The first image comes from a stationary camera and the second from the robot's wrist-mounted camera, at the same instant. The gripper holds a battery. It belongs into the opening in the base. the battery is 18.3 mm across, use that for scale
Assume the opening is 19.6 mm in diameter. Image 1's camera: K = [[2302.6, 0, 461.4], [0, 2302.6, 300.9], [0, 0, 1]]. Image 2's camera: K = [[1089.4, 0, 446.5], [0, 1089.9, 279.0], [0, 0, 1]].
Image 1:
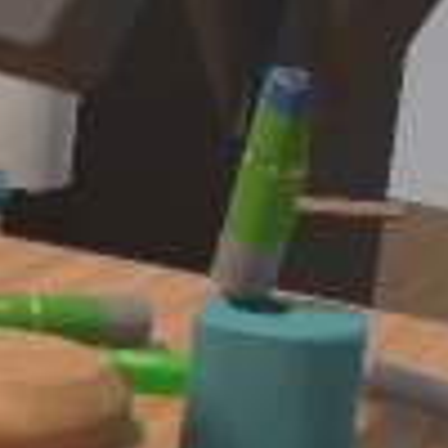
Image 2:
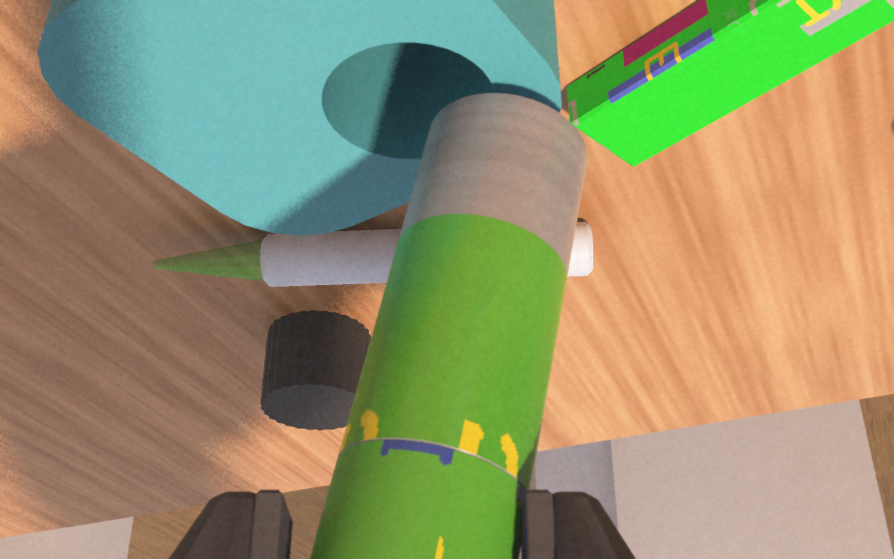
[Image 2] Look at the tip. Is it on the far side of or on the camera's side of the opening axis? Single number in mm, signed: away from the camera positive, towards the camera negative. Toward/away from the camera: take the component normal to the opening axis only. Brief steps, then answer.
Image 2: tip at (507, 147), opening at (409, 104)
Image 1: tip at (240, 285), opening at (259, 306)
Let g be the gap along the axis, d the offset away from image 2's camera, and s the offset to the right in image 2
s ≈ 11.1 mm
In image 2 it looks 4.4 mm out along the axis: 0.75 g + 0.66 d - 0.04 s = 4.4
In image 1 it looks 5.3 mm out along the axis: 0.97 g + 0.19 d + 0.15 s = 5.3
Solving: g = 3.0 mm, d = 4.0 mm
Final answer: 4.0

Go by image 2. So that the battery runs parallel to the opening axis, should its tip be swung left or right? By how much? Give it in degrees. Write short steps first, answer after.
Tip at (507, 147)
30 mm back along its center line: (456, 376)
If it were straight, that would be at (516, 384)
The difference has a component of 60.8 px left
At about 10.1 px/mm, that's 60.8 / 10.1 = 6.0 mm
Its back end leans asin(6.0 / 30) = 12° that way, so its tip points right
Final answer: Left, 12 deg

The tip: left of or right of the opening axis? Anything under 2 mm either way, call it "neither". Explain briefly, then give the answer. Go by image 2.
Tip at (507, 147), opening at (409, 104)
Gap along the axis ≈ 2.9 mm
Pushed straight in, it lands at (507, 127)
Its miss has a component of 97.8 px right
Scale that way ≈ 8.81 px/mm
Offset = 97.8 / 8.81 = 11.1 mm
Final answer: Right

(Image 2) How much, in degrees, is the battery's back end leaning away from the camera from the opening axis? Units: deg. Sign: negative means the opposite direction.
-1
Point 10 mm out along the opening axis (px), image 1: (263, 272)
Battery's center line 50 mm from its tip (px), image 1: (285, 127)
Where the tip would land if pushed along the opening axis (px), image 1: (239, 295)

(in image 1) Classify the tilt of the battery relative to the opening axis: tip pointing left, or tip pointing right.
Left

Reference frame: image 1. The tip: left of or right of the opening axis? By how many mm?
Left, 6.0 mm
